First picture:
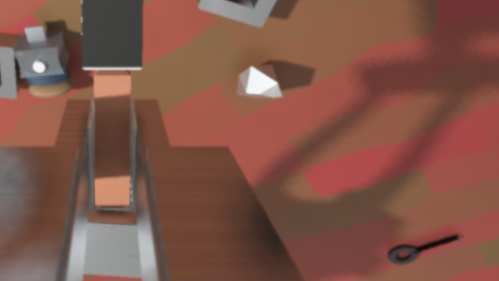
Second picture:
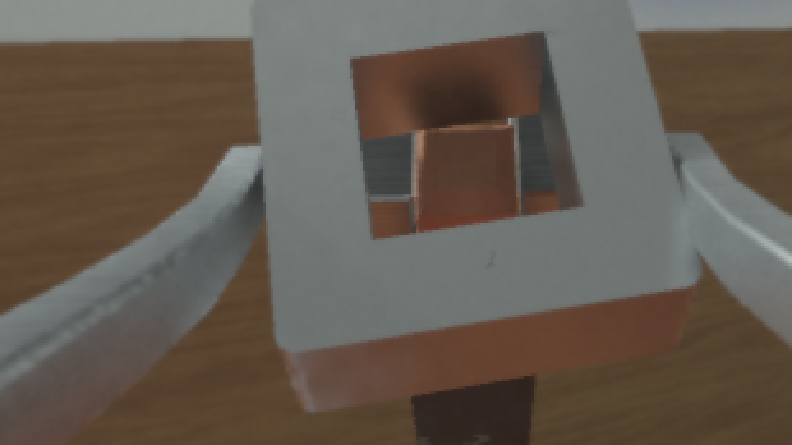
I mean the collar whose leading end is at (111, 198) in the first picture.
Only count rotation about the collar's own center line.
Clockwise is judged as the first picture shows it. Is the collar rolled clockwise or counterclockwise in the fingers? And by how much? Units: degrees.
Clockwise, 8°

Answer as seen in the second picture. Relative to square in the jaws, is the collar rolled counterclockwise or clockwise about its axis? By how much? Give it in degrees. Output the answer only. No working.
Counterclockwise, 8°

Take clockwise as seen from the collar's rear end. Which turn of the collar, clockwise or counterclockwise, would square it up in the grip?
Clockwise
